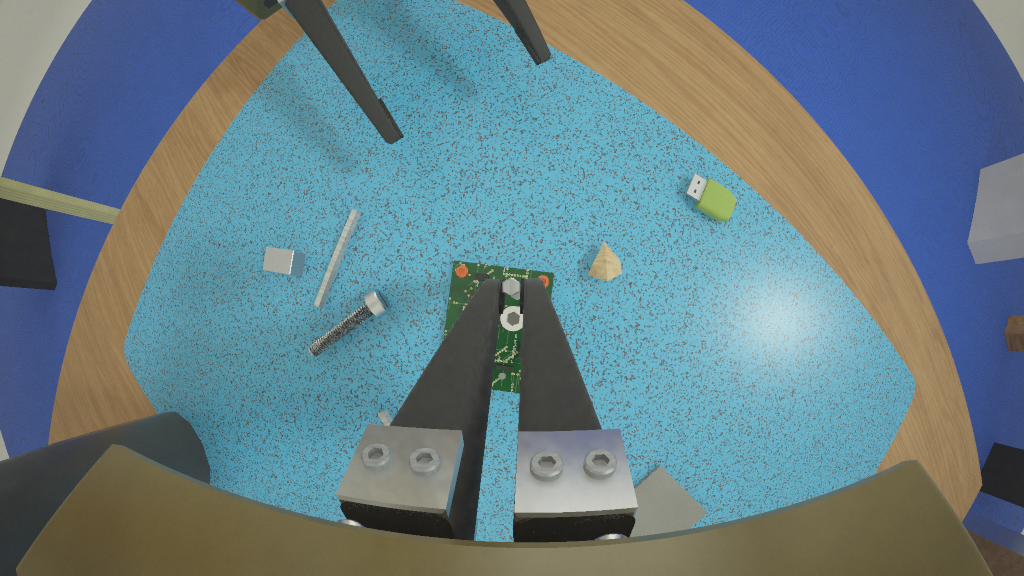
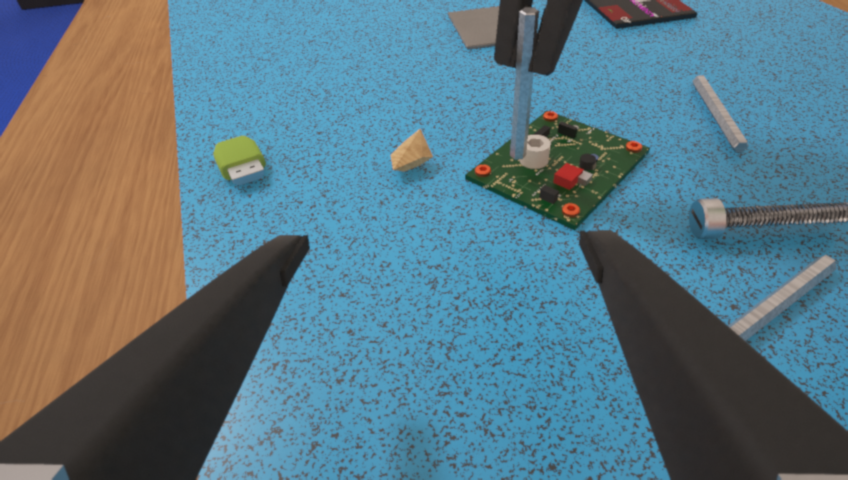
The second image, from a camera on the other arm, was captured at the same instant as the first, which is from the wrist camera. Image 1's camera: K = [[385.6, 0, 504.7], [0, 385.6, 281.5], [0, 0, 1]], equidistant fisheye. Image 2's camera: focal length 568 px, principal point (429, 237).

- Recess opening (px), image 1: (513, 318)
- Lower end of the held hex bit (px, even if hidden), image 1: (517, 293)
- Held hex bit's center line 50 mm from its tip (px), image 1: (512, 288)
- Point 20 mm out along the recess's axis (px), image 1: (510, 319)
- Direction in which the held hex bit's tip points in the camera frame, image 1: [0.07, 0.07, 1.00]
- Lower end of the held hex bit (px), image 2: (518, 155)
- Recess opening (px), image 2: (535, 142)
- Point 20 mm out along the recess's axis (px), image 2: (539, 101)
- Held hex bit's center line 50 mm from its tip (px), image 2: (527, 41)
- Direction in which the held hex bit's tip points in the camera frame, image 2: [0.04, 0.73, 0.69]
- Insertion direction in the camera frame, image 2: [0.04, 0.73, 0.69]
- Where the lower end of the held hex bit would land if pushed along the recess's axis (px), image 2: (518, 156)
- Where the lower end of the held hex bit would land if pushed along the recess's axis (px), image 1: (517, 293)
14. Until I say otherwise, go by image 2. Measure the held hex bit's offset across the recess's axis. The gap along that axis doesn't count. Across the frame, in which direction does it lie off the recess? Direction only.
left
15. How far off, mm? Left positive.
6.9 mm
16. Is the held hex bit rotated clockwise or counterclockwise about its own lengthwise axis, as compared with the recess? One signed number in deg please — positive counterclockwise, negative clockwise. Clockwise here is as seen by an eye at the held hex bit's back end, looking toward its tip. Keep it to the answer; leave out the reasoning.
8
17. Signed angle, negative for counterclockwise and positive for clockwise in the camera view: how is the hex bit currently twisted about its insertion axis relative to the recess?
-8°
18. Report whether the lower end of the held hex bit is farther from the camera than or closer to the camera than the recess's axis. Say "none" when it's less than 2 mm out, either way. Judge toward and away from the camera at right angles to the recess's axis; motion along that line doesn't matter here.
Closer
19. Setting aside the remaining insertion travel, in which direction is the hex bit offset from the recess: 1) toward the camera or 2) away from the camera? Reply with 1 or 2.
1
